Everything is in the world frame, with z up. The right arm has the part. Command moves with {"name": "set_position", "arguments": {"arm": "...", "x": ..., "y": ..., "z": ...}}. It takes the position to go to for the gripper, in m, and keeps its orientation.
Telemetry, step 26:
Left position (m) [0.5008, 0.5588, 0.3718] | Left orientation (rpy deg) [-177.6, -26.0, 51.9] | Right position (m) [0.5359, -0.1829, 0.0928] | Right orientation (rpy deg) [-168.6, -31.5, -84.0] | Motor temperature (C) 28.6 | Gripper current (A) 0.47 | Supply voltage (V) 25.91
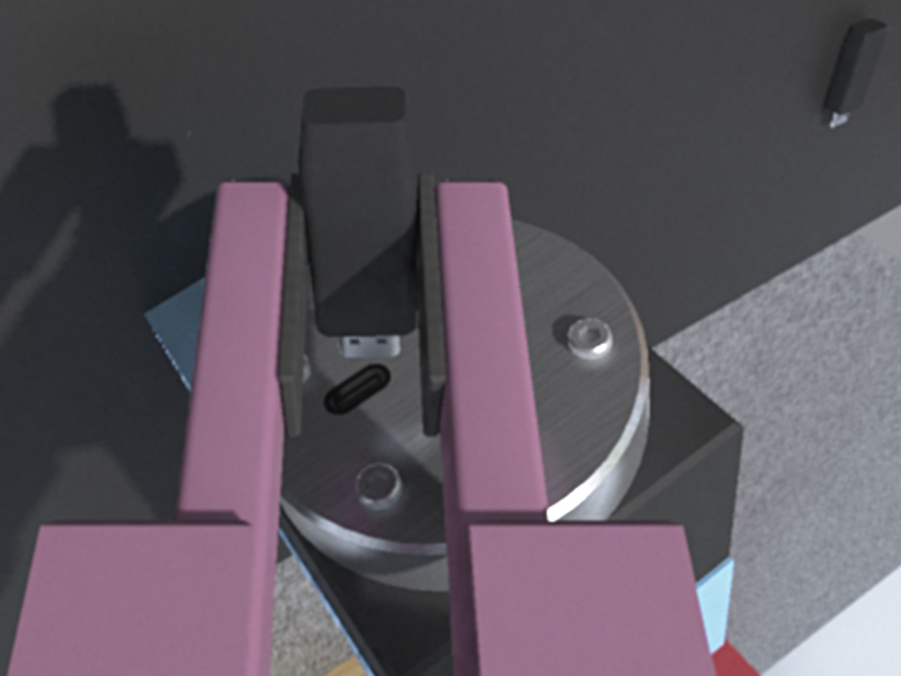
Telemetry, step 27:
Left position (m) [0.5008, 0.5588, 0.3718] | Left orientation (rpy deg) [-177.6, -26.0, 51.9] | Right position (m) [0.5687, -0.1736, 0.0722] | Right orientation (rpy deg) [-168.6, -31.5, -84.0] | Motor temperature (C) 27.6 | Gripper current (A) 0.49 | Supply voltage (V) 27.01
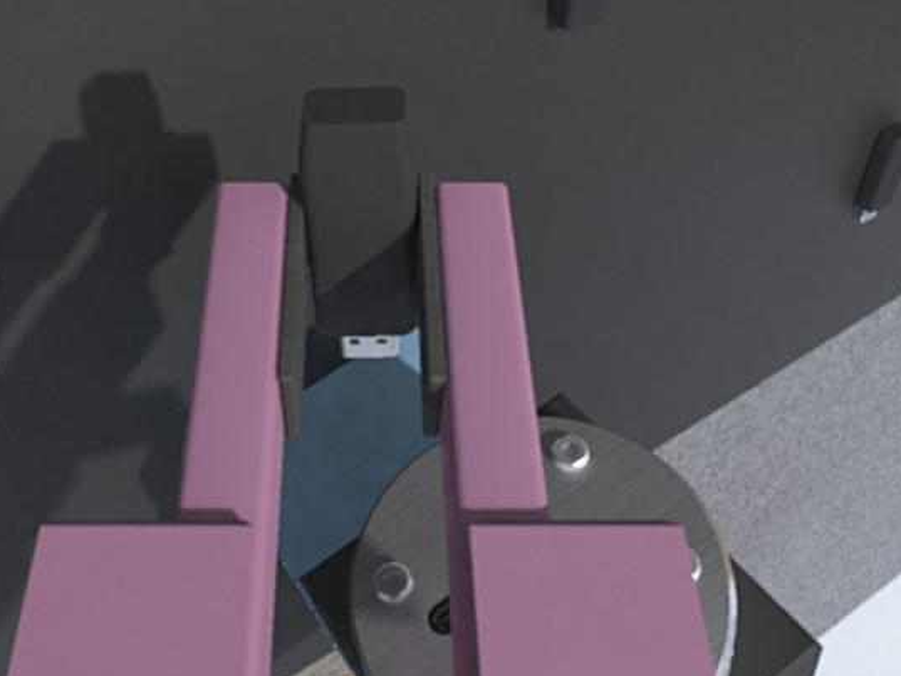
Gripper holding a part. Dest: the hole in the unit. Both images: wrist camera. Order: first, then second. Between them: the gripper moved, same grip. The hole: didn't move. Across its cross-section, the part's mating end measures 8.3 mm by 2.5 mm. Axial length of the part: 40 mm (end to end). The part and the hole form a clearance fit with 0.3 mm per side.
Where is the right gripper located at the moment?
[0.5687, -0.1736, 0.0722]
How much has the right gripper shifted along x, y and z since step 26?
[0.0328, 0.0093, -0.0206]
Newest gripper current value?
0.49 A
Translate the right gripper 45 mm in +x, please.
{"name": "set_position", "arguments": {"arm": "right", "x": 0.6137, "y": -0.1736, "z": 0.0722}}
